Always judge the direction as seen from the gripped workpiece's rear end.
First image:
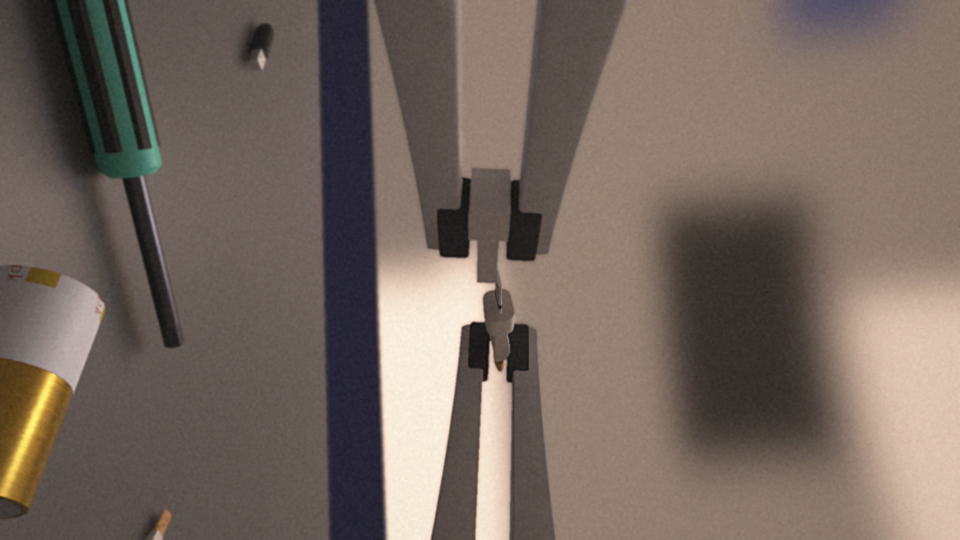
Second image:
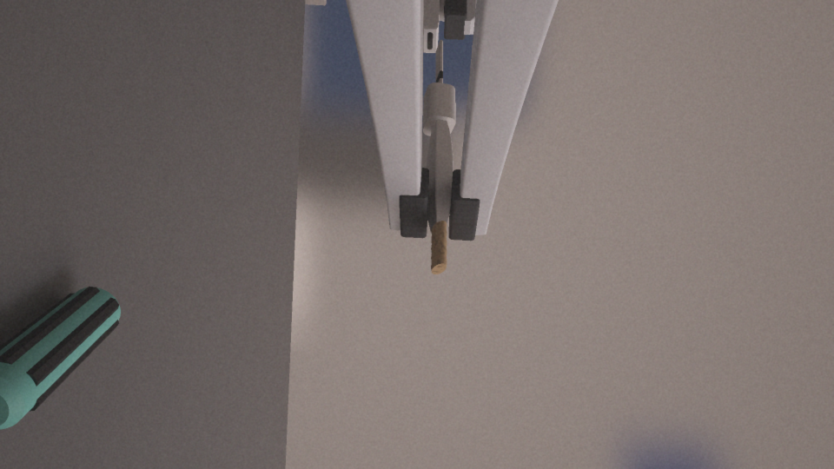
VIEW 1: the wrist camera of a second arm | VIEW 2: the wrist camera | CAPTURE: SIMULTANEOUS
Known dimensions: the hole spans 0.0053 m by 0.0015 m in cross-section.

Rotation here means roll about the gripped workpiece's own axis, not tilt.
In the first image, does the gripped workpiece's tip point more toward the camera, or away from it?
toward

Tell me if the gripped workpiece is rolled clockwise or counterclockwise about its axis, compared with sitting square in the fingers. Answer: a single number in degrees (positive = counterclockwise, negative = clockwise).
-14

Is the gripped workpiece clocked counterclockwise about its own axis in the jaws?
no
